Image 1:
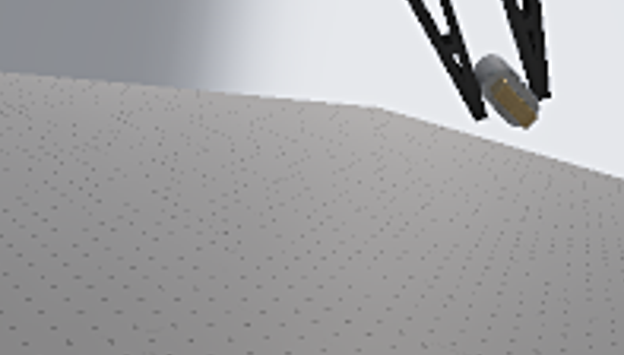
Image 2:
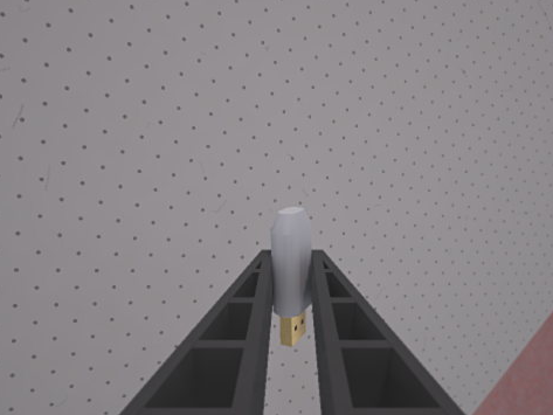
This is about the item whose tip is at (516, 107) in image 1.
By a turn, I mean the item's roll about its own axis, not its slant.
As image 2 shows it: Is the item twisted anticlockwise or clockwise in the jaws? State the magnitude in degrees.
26° clockwise

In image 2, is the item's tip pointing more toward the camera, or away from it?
Away

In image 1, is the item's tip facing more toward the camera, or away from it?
Toward

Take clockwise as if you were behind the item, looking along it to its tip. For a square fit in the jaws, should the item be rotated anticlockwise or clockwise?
Anticlockwise
